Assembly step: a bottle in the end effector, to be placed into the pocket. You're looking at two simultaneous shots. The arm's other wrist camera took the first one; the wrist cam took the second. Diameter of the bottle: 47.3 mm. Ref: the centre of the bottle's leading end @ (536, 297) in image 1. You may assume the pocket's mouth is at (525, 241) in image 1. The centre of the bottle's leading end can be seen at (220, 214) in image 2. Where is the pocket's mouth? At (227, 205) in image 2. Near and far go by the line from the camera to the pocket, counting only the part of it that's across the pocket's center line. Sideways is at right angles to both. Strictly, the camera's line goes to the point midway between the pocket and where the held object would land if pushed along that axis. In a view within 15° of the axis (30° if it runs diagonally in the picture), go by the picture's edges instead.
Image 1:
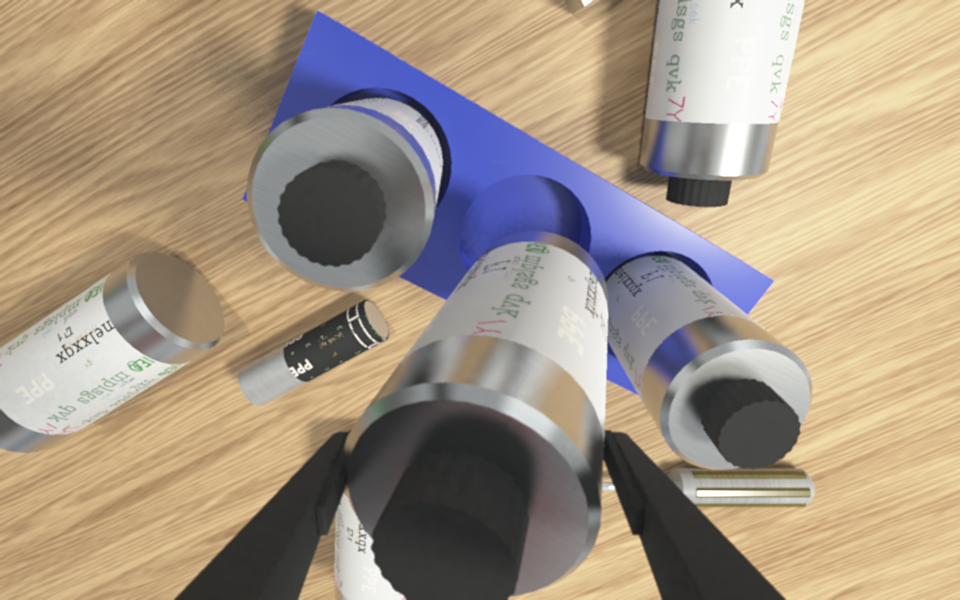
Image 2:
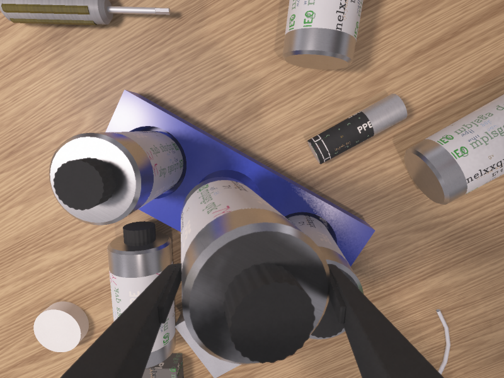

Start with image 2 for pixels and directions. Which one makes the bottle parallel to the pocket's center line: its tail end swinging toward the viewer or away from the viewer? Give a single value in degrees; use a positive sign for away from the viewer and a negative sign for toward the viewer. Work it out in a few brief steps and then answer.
Leading end at (220, 214)
50 mm back along its center line: (234, 243)
If it were straight, that would be at (205, 245)
The difference has a component of 12.9 px toward the viewer
At about 2.09 px/mm, that's 12.9 / 2.09 = 6.2 mm
Its tail end leans asin(6.2 / 50) = 7° that way, so its leading end points away from the viewer
So: 7

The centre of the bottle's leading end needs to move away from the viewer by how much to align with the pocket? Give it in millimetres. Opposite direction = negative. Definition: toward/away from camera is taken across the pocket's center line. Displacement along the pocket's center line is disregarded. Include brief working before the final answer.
Image 2: leading end at (220, 214), pocket at (227, 205)
Image 1: leading end at (536, 297), pocket at (525, 241)
Let g be the gap along the axis, d the offset away from image 2's camera, and s the offset to the right in image 2
s ≈ -1.3 mm
In image 2 it looks 6.8 mm out along the axis: 0.27 g + 0.96 d + 0.01 s = 6.8
In image 1 it looks 18.7 mm out along the axis: 0.3 g - 0.62 d - 0.73 s = 18.7
Solving: g = 46.7 mm, d = -6.0 mm
So: 6.0
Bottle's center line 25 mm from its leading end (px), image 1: (525, 328)
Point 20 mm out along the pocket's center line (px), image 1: (531, 256)
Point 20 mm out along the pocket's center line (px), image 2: (223, 212)
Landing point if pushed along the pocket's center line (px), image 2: (229, 197)
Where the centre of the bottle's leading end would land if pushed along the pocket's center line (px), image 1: (521, 255)
